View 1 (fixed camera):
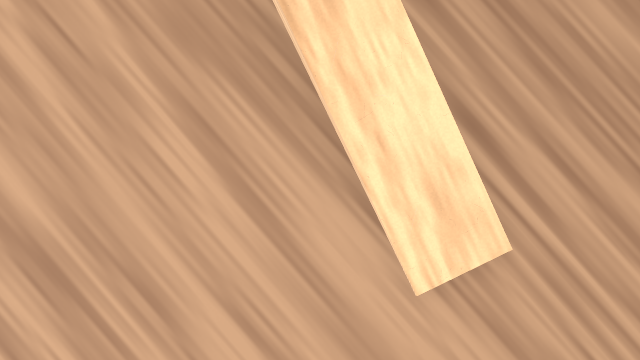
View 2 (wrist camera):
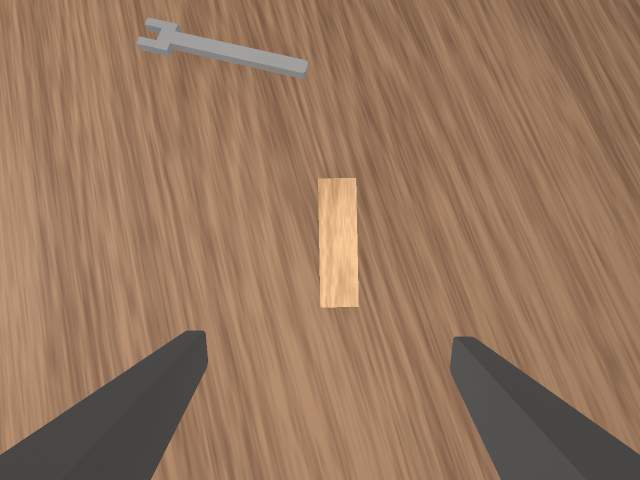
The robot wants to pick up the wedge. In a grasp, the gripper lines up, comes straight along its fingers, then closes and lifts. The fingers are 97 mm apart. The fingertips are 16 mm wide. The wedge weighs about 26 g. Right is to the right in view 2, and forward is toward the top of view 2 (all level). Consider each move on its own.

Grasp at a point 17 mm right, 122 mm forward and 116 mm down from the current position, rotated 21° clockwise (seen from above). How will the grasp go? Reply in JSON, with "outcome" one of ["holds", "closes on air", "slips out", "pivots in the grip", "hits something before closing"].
{"outcome": "closes on air"}

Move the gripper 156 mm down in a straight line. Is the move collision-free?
No.

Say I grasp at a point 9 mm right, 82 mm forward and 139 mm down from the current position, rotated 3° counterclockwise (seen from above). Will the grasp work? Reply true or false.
true

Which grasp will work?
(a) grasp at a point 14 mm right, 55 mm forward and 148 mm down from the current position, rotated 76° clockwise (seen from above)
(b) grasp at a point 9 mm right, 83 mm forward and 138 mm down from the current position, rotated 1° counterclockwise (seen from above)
(b)

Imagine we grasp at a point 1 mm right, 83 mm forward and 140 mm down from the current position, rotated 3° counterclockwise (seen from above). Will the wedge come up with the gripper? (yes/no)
yes

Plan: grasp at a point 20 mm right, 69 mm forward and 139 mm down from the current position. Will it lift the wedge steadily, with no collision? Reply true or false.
true

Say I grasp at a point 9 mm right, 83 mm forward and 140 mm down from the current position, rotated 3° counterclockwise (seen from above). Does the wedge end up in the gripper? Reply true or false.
true

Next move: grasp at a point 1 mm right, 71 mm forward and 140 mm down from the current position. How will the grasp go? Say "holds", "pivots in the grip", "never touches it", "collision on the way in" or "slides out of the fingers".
holds
